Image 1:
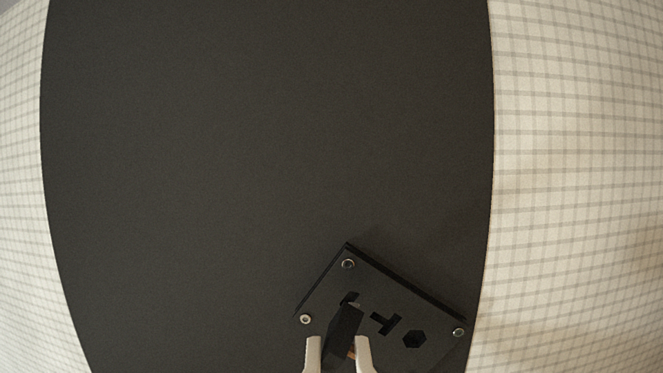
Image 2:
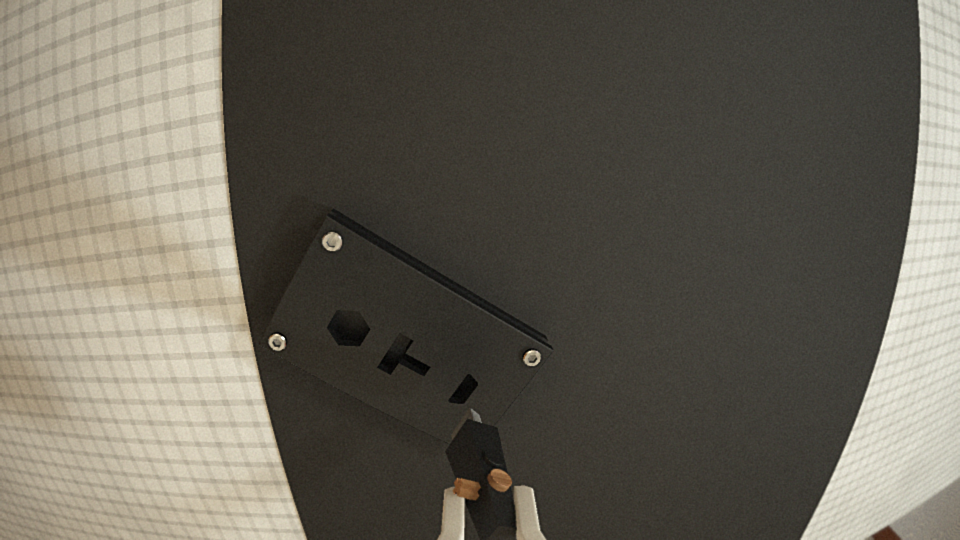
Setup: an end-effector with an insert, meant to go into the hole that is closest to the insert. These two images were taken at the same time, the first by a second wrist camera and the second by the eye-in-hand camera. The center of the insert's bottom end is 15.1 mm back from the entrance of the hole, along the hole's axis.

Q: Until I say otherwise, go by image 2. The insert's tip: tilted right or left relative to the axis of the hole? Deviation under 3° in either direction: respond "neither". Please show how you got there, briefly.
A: Tip at (466, 423)
30 mm back along its center line: (487, 494)
If it were straight, that would be at (476, 489)
The difference has a component of 10.7 px right
At about 3.86 px/mm, that's 10.7 / 3.86 = 2.8 mm
Its tail end leans asin(2.8 / 30) = 5° that way, so its tip points left
=> left

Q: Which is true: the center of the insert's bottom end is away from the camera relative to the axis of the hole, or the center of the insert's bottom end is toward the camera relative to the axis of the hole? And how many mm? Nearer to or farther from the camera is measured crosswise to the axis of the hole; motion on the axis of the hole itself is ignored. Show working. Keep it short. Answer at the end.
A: Image 2: tip at (466, 423), hole at (464, 391)
Image 1: tip at (348, 311), hole at (348, 300)
Let g be the gap along the axis, d the offset away from image 2's camera, and s the offset to the right in image 2
s ≈ -0.9 mm
In image 2 it looks 10.0 mm out along the axis: 0.54 g + 0.84 d = 10.0
In image 1 it looks 5.1 mm out along the axis: 0.48 g - 0.87 d + 0.14 s = 5.1
Solving: g = 15.0 mm, d = 2.3 mm
=> away, 2.3 mm

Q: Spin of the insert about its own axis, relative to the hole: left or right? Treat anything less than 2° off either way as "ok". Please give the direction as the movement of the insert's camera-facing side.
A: left

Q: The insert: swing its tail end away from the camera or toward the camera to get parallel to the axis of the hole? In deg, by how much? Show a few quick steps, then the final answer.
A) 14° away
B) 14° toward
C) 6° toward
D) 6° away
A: If it were straight, the insert would be seen about 36° from end-on
It's seen about 42° from end-on
Its tail end leans 42 - 36 = 6° away from the camera, so its tip points toward the camera
=> C

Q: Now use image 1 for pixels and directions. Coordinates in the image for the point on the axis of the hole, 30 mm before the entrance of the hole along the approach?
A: (346, 332)

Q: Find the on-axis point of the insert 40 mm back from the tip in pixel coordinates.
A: (333, 357)

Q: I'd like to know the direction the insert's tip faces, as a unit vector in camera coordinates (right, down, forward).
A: [0.18, -0.07, 0.98]

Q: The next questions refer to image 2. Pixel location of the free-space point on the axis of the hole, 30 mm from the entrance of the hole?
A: (473, 446)

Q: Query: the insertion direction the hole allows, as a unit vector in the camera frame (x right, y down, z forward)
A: [-0.11, -0.30, 0.95]

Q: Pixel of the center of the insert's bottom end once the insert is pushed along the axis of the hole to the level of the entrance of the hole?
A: (462, 397)

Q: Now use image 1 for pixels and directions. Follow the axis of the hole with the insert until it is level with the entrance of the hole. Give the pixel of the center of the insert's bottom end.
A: (349, 296)

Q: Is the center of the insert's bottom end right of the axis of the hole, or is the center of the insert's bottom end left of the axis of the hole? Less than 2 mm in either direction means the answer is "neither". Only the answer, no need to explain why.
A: neither
